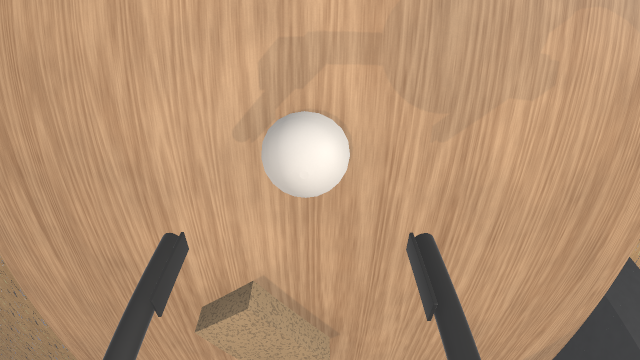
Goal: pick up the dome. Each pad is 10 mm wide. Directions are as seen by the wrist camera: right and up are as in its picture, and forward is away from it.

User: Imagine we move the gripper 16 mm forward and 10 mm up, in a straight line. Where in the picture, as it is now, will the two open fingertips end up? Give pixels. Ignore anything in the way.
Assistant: (198, 215) and (399, 215)

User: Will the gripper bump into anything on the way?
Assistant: No.
